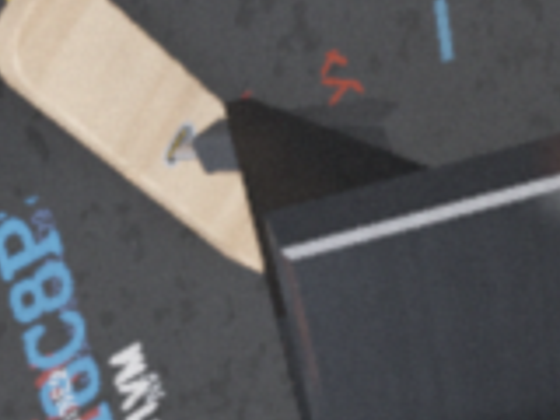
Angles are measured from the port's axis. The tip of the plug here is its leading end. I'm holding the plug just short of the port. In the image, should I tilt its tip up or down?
Up

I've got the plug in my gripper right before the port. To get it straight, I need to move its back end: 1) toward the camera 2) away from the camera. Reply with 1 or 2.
1

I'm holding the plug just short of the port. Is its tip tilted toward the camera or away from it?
Toward the camera.

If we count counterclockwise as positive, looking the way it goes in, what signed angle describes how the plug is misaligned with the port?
-31°

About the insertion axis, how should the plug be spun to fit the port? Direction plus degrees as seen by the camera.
CCW 31°
